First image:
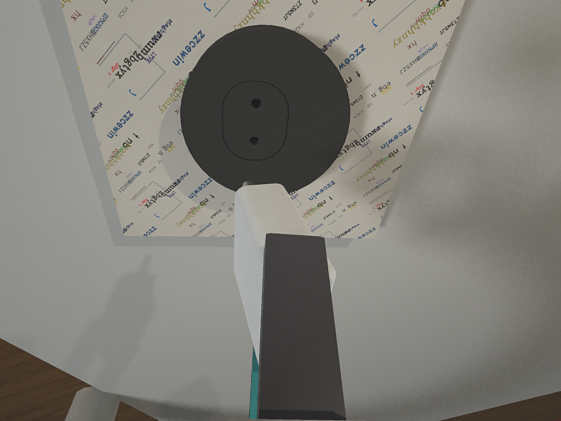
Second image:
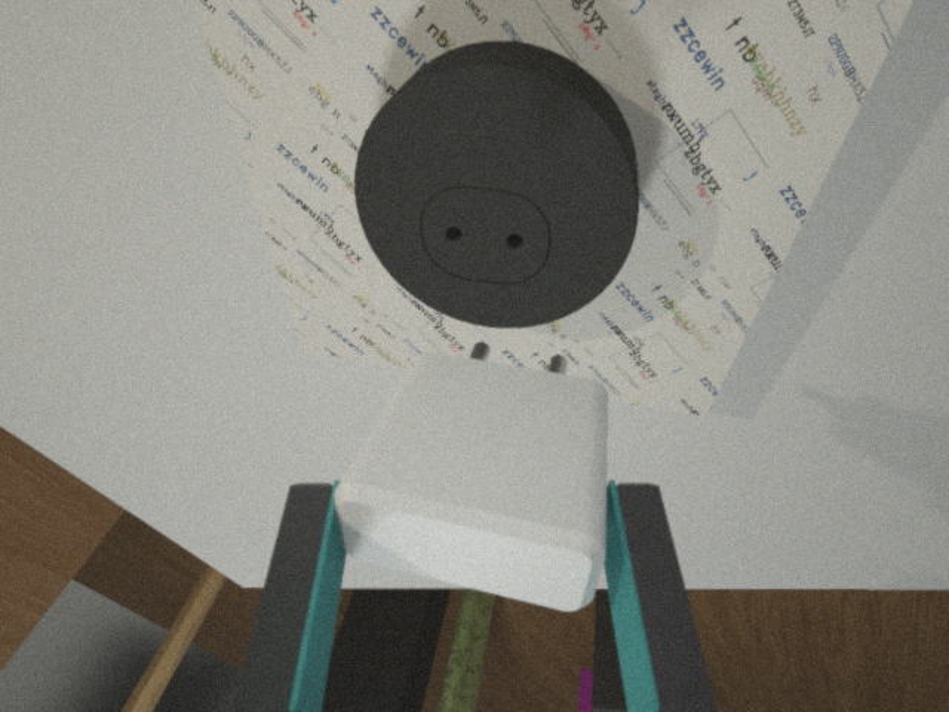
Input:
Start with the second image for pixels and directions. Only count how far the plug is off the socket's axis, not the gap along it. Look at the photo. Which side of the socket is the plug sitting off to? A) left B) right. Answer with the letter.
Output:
B
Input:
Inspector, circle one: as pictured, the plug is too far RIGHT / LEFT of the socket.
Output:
Right
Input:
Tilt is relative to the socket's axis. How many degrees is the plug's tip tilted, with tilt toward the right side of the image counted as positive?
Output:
4°
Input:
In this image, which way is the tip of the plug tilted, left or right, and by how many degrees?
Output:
Right, 4 degrees
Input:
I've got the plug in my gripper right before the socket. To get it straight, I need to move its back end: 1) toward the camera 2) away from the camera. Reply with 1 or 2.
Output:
2
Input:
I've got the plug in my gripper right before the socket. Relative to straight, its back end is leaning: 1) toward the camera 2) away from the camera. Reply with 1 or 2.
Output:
1
